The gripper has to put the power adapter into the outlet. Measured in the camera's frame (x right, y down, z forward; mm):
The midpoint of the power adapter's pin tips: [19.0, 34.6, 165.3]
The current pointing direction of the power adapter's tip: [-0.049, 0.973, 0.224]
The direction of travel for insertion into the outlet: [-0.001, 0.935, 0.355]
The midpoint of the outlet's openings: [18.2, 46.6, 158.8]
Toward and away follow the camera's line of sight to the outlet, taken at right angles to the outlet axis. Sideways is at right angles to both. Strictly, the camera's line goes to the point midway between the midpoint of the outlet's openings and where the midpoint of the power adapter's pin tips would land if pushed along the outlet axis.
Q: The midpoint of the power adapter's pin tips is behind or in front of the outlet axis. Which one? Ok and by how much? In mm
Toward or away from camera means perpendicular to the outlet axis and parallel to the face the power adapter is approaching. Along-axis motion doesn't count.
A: 10.4 mm behind
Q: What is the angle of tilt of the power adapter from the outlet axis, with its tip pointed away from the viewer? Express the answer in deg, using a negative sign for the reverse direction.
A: -8
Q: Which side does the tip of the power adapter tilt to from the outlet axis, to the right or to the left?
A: Left
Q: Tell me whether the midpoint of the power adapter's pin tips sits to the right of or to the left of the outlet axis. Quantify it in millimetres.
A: 0.6 mm left
